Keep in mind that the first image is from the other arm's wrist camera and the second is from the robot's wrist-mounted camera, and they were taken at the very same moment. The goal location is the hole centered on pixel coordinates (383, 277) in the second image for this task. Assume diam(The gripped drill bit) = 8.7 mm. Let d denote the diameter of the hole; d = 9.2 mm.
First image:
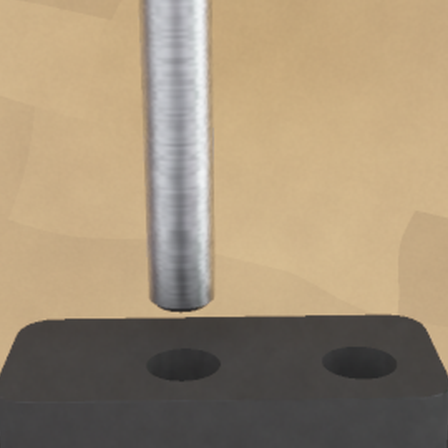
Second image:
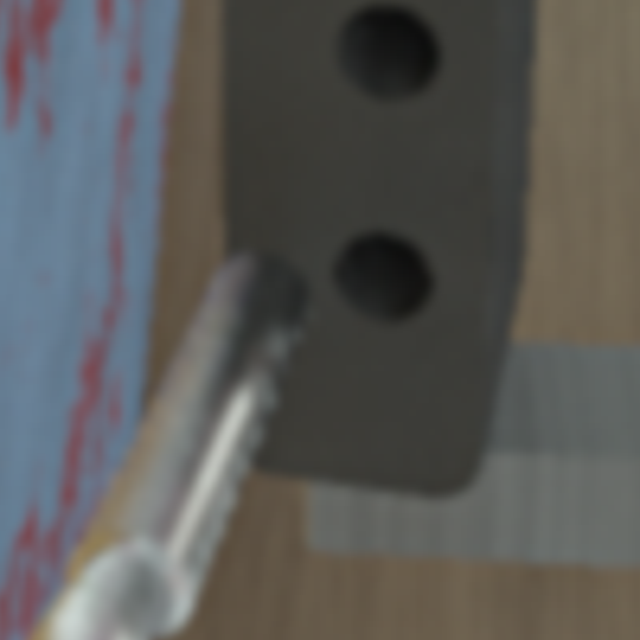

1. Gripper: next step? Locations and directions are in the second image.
Shift the gripped drill bit 9 mm right and 4 mm to the near side. Then guide it straight in.
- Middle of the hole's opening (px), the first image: [183, 364]
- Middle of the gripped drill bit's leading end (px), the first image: [182, 301]
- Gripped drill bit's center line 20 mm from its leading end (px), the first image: [178, 153]
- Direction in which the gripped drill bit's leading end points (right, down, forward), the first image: [0.02, 0.93, 0.36]
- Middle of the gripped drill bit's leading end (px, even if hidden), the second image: [265, 291]
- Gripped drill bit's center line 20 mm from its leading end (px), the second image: [209, 412]
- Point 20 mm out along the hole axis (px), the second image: [339, 396]
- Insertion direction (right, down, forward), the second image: [0.25, -0.32, 0.91]
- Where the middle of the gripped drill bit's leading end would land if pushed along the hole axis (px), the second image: [276, 268]
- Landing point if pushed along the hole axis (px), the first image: [182, 331]
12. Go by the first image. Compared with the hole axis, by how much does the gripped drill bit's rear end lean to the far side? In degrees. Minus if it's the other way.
-1
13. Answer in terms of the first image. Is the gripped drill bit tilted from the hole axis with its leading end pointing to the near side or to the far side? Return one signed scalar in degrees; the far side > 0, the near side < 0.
1
